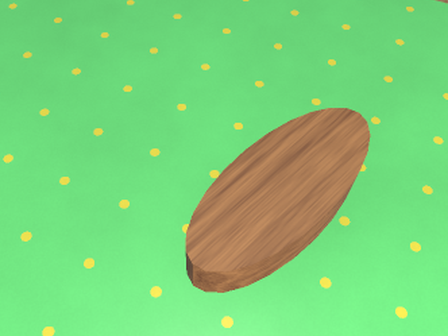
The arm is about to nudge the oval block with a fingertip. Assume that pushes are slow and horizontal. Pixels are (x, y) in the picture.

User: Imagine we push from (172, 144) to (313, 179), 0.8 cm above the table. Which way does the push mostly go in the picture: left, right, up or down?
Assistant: right

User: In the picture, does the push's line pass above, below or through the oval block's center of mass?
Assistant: Above it

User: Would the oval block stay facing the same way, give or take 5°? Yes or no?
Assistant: No
